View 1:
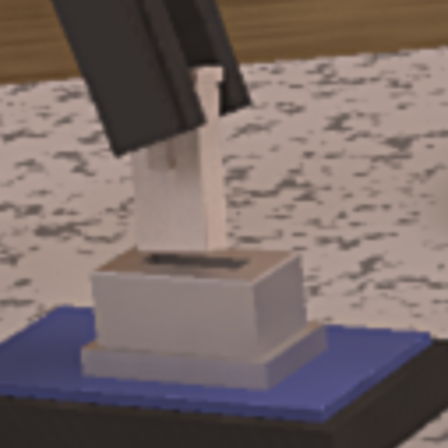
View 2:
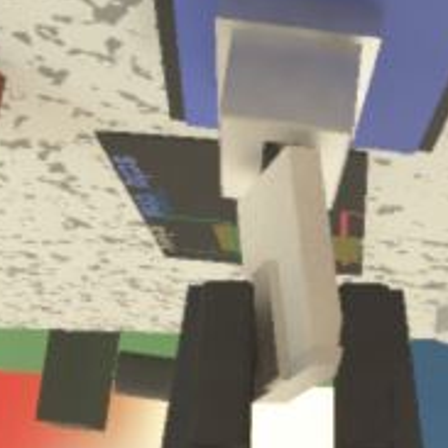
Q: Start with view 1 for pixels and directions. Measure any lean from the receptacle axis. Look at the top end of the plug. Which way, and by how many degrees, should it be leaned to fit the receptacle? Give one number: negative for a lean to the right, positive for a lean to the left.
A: +2°
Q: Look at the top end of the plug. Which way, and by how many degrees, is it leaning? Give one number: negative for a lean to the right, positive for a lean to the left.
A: -2°
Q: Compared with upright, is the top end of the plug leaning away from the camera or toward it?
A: away
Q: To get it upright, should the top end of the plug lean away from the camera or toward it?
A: toward
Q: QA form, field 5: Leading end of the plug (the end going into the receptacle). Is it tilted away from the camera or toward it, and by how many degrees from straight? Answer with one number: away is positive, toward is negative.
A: -13°
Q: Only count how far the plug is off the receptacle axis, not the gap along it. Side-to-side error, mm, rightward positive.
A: -2 mm
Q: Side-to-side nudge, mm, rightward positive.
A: 2 mm
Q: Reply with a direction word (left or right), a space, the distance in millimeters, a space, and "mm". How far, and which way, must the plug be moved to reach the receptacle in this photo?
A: right 2 mm
